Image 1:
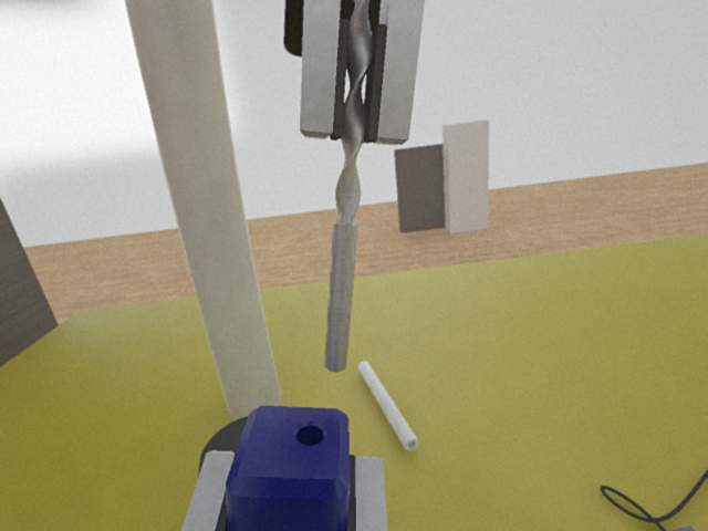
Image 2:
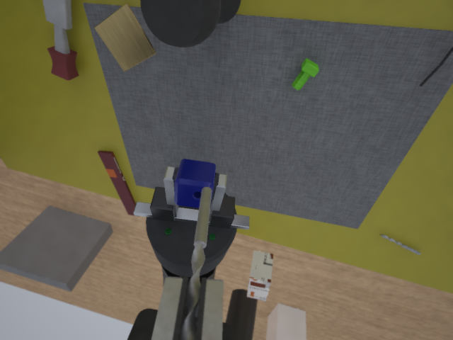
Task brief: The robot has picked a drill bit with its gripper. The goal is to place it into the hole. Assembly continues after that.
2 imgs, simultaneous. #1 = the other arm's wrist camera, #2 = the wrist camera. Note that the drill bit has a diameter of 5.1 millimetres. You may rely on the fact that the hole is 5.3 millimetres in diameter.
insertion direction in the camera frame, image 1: [-0.07, 0.94, 0.32]
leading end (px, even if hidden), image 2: (206, 190)
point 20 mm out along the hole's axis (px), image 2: (193, 225)
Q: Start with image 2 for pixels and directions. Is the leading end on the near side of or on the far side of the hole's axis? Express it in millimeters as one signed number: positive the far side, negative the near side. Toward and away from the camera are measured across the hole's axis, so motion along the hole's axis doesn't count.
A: -12.5
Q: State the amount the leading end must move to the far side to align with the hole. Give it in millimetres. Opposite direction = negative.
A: 12.5
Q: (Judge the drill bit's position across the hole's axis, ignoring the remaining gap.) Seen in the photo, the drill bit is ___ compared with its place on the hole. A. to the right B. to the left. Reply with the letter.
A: A
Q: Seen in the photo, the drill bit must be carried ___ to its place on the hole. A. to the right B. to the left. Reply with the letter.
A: B
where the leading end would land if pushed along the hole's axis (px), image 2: (208, 180)
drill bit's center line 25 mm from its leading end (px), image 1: (343, 259)
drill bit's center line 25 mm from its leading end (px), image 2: (201, 230)
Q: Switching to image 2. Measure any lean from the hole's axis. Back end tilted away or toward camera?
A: toward
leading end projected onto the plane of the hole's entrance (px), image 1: (333, 392)
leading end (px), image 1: (335, 367)
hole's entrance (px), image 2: (198, 195)
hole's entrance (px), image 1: (310, 432)
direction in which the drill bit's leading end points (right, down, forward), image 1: [-0.08, 0.96, 0.28]
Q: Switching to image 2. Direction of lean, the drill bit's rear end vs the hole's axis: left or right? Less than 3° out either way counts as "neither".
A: neither
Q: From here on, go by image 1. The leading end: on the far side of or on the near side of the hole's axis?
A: far side
